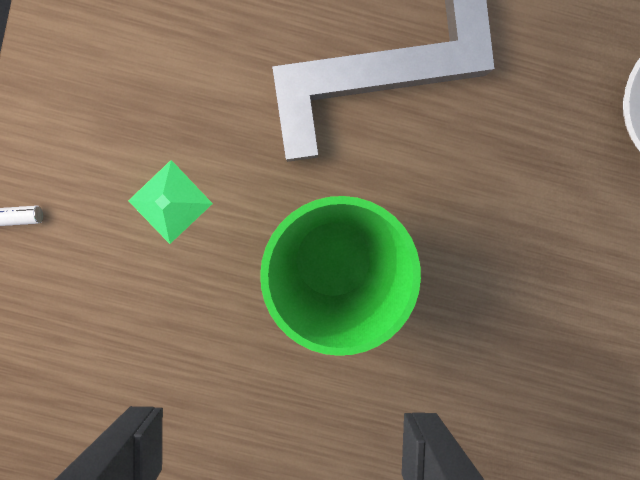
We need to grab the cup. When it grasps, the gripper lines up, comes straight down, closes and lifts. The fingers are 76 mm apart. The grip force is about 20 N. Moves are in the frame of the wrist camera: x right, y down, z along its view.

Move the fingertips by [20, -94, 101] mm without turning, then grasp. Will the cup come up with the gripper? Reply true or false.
false
